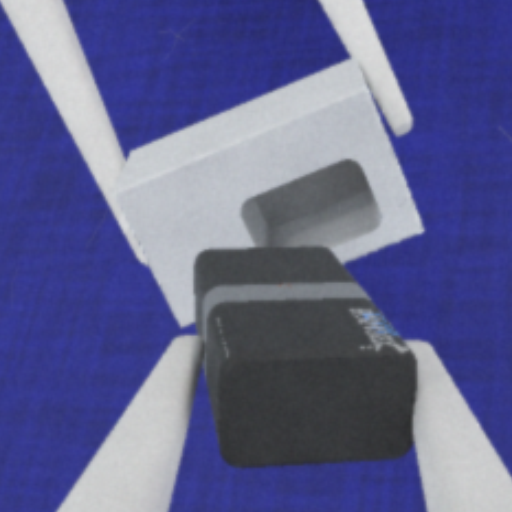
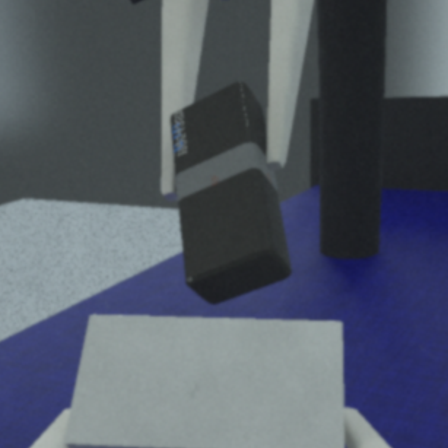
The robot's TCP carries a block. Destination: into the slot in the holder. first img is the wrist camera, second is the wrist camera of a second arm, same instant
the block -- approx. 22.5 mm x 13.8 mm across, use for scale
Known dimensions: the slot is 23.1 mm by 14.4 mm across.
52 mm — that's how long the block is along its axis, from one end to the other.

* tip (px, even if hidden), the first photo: [264, 288]
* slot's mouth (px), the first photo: [311, 215]
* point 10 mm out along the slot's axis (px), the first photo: [313, 234]
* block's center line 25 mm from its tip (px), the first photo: [286, 335]
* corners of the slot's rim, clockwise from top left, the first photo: [234, 204], [356, 153], [386, 226], [267, 274]
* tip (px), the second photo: [239, 281]
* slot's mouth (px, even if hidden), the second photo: [189, 361]
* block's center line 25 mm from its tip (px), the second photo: [227, 194]
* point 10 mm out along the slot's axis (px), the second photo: [193, 321]
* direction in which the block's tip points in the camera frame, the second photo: [0.10, 0.88, -0.47]
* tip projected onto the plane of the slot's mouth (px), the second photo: [233, 365]
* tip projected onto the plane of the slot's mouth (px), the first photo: [266, 240]

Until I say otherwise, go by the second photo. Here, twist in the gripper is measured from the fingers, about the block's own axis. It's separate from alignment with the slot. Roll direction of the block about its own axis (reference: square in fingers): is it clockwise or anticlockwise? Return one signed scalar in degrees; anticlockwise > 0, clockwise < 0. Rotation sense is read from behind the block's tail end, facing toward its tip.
+1

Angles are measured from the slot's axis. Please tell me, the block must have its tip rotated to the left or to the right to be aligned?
To the left.

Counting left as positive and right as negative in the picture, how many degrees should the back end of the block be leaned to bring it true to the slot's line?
-10°

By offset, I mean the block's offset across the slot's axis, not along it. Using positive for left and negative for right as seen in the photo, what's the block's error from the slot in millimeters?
-9 mm

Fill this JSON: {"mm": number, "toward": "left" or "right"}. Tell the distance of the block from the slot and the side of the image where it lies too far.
{"mm": 9, "toward": "right"}

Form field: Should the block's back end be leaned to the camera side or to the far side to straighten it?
The back end should be leaned 3° to the far side.

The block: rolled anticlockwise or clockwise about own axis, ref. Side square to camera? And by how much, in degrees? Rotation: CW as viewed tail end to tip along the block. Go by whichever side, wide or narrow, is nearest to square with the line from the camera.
22 deg clockwise

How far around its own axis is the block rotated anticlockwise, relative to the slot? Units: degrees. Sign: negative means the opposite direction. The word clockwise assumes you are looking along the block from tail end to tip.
-24

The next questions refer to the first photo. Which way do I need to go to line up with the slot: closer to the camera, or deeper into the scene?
Closer to the camera.

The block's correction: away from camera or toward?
Toward the camera.
